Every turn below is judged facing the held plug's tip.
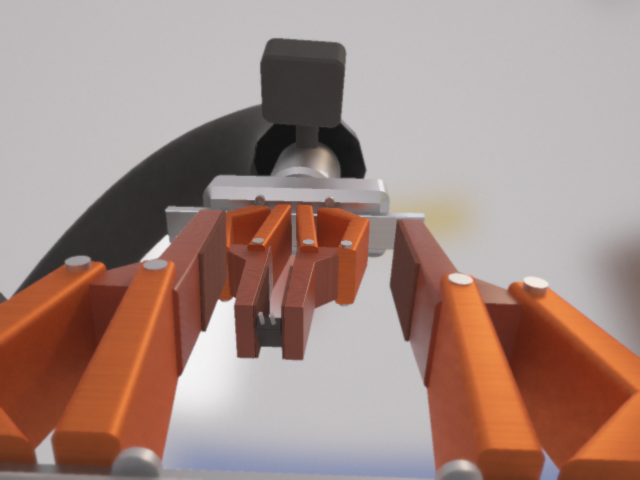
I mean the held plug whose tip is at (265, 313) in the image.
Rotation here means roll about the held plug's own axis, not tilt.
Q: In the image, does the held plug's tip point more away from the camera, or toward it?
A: toward
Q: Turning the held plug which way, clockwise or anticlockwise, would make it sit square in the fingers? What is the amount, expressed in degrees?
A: 0°
